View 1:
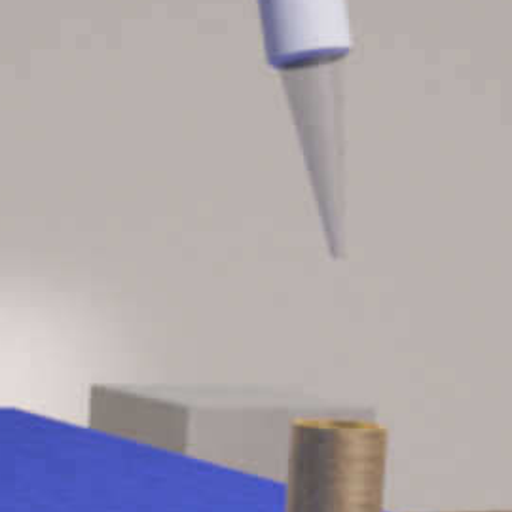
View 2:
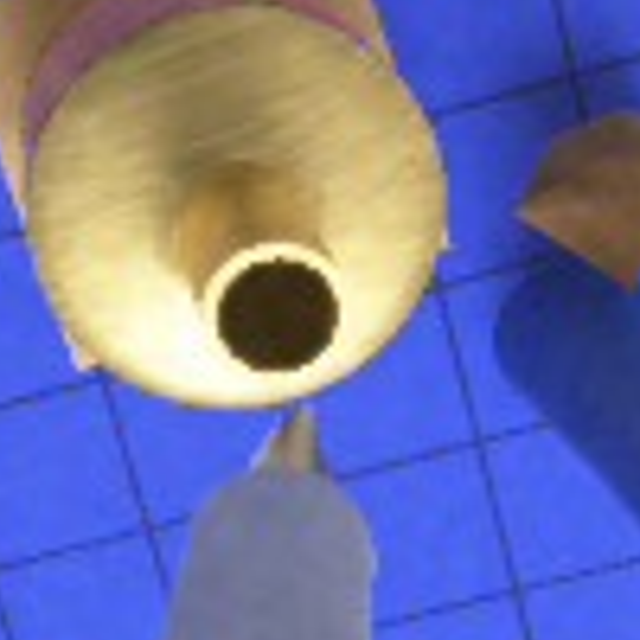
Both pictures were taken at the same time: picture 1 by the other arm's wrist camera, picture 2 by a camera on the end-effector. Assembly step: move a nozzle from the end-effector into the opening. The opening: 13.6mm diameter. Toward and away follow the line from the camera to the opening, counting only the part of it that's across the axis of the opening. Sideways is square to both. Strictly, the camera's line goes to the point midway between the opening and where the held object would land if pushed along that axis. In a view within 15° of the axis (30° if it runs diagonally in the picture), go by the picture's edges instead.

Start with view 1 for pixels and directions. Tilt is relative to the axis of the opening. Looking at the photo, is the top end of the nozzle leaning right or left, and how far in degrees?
Left, 12°
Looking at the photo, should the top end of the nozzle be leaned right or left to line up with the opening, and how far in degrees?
Right, 12°
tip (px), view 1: (338, 257)
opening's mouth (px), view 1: (339, 424)
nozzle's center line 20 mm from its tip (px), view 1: (321, 139)
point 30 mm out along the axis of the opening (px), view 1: (351, 248)
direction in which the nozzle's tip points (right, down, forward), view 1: [0.15, 0.98, 0.09]
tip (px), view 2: (300, 411)
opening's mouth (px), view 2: (277, 316)
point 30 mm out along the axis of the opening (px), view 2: (323, 425)
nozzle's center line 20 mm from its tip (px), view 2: (288, 486)
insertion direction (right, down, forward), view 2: [0.03, -0.25, 0.97]
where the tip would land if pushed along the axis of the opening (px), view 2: (260, 310)
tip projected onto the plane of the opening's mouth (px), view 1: (327, 423)
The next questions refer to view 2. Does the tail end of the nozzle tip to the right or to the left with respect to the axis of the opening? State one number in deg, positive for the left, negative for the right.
9
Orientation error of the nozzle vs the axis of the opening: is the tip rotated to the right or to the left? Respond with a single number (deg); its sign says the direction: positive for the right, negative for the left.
9
